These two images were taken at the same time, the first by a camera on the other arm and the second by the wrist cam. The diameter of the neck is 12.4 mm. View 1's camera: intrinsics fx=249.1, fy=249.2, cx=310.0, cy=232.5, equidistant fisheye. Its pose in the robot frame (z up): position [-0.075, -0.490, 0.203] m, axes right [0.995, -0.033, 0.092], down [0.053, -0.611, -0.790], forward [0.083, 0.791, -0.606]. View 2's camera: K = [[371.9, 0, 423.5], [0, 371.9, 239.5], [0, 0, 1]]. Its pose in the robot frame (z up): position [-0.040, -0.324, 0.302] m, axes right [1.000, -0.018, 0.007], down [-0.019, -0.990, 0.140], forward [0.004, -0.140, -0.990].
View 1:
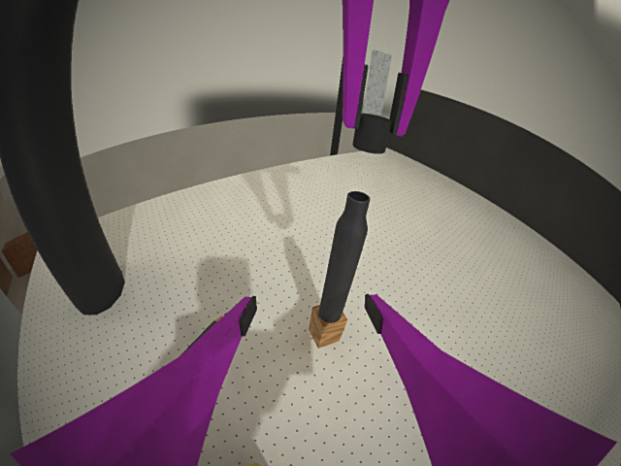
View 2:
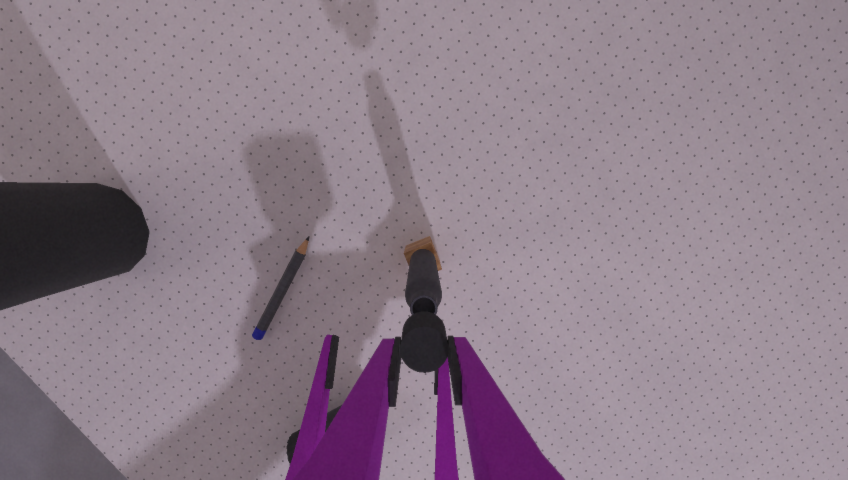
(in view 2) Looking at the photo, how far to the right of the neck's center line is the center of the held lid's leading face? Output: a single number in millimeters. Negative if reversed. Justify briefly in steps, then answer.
Leading end at (424, 331), neck at (423, 308)
Gap along the axis ≈ 26.9 mm
Pushed straight on, it lands at (423, 308)
Its miss has a component of 0.2 px to the left
Scale that way ≈ 2.25 px/mm
Offset = 0.2 / 2.25 = 0.1 mm
=> -0.1
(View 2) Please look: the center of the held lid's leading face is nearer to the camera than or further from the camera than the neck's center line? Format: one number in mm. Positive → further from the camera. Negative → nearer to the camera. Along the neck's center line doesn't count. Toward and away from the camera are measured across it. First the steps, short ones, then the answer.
View 2: leading end at (424, 331), neck at (423, 308)
View 1: leading end at (368, 148), neck at (358, 196)
Let g be the gap along the axis, d the offset away from view 2's camera, and s the offset to the right in view 2
s ≈ -0.1 mm
In view 2 it looks 8.5 mm out along the axis: 0.32 g + 0.95 d = 8.5
In view 1 it looks 23.9 mm out along the axis: 0.89 g - 0.44 d + 0.14 s = 23.9
Solving: g = 26.8 mm, d = -0.1 mm
=> -0.1
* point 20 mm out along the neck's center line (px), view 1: (366, 161)
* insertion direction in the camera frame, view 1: [-0.09, 0.79, 0.61]
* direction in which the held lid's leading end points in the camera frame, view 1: [-0.09, 0.79, 0.60]
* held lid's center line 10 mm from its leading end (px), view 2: (424, 343)
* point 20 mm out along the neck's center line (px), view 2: (424, 325)
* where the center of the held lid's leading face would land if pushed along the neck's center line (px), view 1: (358, 196)
